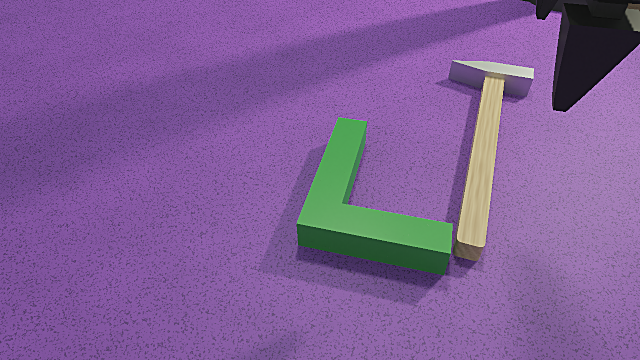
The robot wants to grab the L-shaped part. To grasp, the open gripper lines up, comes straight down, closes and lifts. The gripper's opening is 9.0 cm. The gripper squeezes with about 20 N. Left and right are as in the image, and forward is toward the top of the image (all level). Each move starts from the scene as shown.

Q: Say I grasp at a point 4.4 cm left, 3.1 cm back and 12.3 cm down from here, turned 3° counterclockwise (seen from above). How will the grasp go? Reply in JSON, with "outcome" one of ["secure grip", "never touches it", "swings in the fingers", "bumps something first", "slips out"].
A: {"outcome": "secure grip"}

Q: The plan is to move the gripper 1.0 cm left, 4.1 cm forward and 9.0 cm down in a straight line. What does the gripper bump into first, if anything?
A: Nothing

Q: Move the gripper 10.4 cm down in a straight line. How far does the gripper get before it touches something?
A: All the way

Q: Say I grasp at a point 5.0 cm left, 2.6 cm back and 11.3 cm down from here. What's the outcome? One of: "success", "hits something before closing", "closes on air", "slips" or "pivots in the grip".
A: success

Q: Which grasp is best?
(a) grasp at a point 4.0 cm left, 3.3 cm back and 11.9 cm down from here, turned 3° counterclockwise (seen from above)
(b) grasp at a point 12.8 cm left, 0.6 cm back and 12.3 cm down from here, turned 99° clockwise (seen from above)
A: (a)

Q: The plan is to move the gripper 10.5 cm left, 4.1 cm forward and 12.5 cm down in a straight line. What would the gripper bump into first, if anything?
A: The L-shaped part

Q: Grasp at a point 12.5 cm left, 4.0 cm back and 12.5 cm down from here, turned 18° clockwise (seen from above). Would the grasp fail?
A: Yes.

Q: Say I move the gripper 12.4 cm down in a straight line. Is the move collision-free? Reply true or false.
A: false

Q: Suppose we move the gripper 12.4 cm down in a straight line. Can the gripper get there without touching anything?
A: No.

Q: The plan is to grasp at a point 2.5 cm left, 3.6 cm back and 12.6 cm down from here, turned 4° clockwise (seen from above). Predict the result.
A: A finger hits the hammer on the way in.

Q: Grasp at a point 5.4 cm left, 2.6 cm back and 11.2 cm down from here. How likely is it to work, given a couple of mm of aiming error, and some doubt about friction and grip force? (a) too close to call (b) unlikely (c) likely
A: a
